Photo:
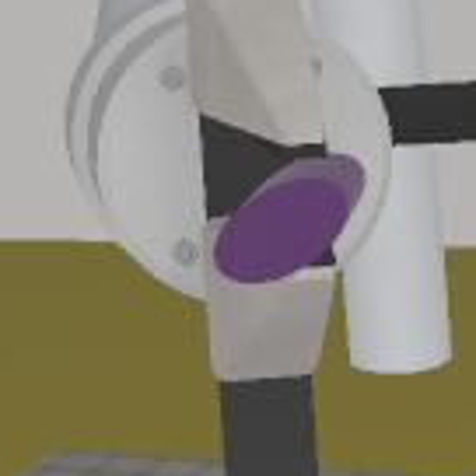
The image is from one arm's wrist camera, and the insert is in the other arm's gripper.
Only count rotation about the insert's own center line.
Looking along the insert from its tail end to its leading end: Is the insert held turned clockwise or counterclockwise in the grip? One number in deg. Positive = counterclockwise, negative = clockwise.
-28
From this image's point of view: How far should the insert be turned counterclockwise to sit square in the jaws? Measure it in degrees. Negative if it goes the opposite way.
-28
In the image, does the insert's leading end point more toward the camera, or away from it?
Toward
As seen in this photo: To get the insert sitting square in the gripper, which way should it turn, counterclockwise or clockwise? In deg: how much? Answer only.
Clockwise, 28 degrees
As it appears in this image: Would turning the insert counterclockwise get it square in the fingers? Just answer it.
No
